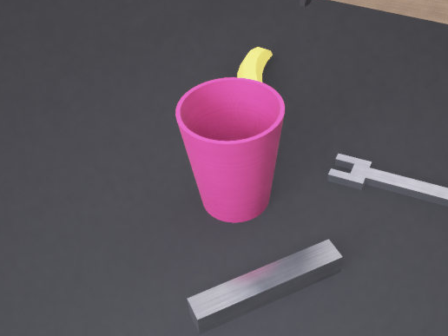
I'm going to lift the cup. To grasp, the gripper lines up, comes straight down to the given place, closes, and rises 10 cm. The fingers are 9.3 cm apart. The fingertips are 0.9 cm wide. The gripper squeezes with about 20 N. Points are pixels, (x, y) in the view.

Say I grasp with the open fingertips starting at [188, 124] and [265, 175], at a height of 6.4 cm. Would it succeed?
Yes
